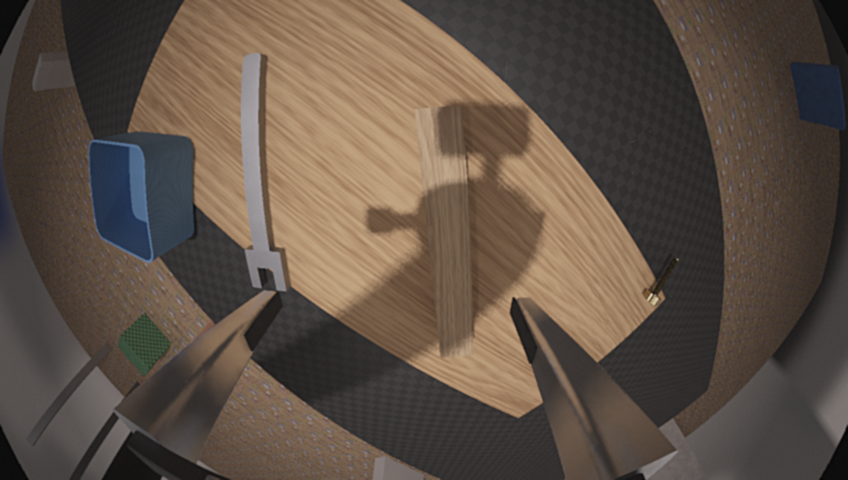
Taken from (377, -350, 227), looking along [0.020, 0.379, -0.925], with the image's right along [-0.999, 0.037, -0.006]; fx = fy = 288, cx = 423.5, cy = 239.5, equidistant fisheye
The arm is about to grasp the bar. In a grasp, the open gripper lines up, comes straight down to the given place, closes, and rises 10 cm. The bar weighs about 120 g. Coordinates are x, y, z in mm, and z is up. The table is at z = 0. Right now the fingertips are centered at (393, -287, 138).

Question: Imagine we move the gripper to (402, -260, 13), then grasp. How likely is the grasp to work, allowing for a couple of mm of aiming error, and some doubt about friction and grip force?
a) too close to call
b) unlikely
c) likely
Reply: b
